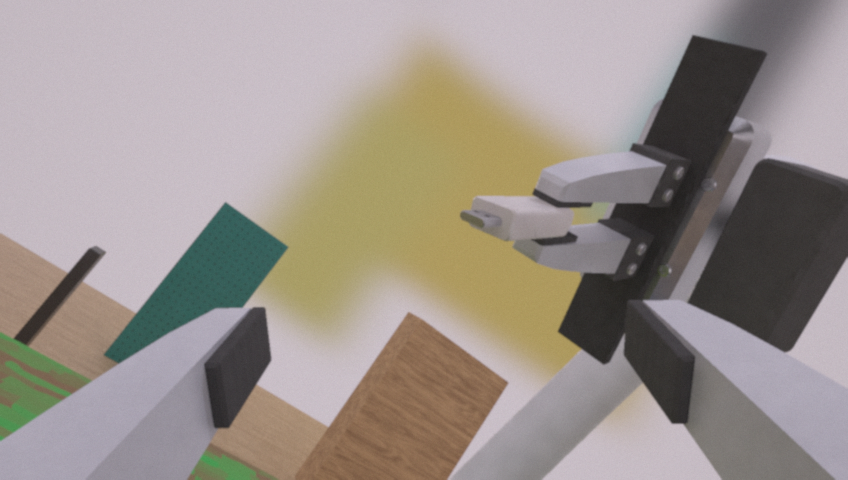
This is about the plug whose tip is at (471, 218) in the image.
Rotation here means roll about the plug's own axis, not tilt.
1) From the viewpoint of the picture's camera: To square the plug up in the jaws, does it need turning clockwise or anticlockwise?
clockwise

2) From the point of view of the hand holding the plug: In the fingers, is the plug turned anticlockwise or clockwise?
clockwise

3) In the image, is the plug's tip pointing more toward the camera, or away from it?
toward

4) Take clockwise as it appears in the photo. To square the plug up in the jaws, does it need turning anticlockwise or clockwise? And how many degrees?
8° clockwise
